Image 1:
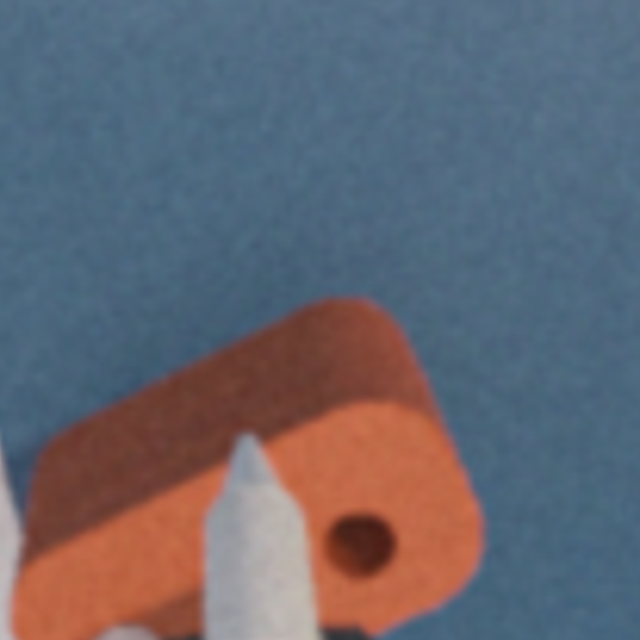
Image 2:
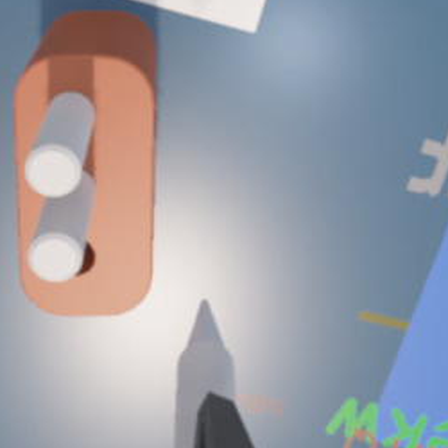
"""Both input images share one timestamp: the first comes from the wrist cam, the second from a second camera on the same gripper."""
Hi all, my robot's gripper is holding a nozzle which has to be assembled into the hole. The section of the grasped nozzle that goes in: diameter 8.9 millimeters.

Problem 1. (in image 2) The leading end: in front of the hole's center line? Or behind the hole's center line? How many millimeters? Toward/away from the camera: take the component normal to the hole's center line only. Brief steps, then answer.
Image 2: leading end at (204, 302), hole at (74, 256)
Image 1: leading end at (247, 441), hole at (360, 546)
Let g be the gap along the axis, d the offset away from image 2's camera, and s the offset to the right in image 2
s ≈ 29.6 mm
In image 2 it looks 4.3 mm out along the axis: 0.45 g + 0.88 d - 0.13 s = 4.3
In image 1 it looks -9.9 mm across the axis (right is positive): 0.98 d - 0.17 s = -9.9
Solving: g = 27.8 mm, d = -5.0 mm
Answer: in front, 5.0 mm
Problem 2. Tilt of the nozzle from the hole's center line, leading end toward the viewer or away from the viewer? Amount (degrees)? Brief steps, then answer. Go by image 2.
If it were straight, the nozzle would be seen about 29° from end-on
It's seen about 28° from end-on
Its rear end leans 29 - 28 = 1° toward the viewer, so its leading end points away from the viewer
Answer: away, 1°
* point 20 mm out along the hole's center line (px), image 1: (374, 607)
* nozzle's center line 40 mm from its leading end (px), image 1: (259, 596)
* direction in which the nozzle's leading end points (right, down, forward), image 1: [0.02, -0.48, 0.88]
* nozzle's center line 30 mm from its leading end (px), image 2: (205, 383)
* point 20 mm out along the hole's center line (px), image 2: (65, 298)
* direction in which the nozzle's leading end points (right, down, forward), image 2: [0.00, -0.27, 0.96]
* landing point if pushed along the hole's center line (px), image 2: (199, 245)
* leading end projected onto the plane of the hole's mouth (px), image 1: (239, 369)
